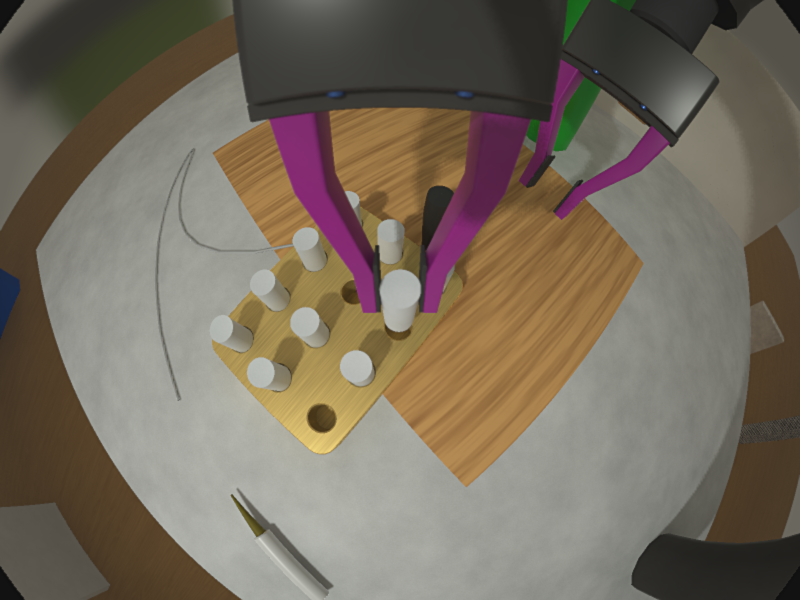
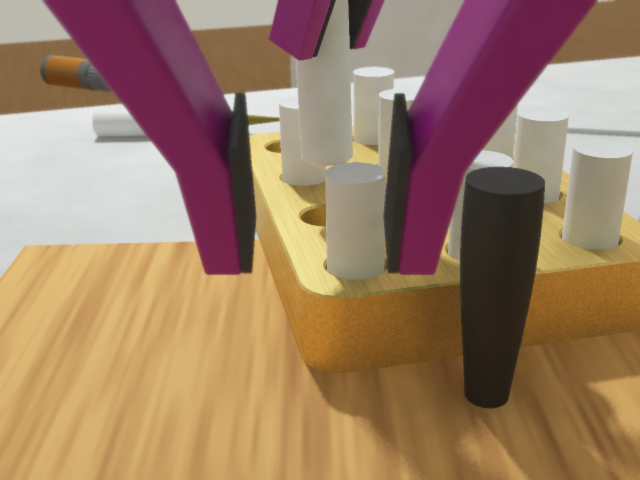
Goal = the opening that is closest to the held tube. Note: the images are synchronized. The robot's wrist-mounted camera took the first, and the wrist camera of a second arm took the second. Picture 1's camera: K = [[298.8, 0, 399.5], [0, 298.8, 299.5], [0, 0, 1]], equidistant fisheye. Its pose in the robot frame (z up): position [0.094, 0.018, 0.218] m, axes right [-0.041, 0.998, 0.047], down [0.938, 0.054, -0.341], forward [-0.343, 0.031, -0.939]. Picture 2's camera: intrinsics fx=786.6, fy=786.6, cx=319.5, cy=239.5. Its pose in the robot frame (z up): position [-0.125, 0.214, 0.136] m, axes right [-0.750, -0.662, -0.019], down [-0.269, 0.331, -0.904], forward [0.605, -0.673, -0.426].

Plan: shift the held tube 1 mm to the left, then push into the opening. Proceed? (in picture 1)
Not yet. That move goes the wrong way. Tilt the held tube's rear end 4° further from the camera, pivoting on its tip. Move the held tube 1 mm to the right. Then slide it straight in.
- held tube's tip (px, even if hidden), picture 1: (398, 317)
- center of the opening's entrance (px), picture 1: (398, 326)
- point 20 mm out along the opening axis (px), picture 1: (400, 317)
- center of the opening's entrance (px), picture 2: (326, 214)
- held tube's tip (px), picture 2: (327, 159)
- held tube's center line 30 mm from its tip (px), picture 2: (323, 70)
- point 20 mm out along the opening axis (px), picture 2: (325, 160)
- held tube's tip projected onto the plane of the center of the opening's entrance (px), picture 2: (328, 214)
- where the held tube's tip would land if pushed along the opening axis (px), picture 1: (397, 326)
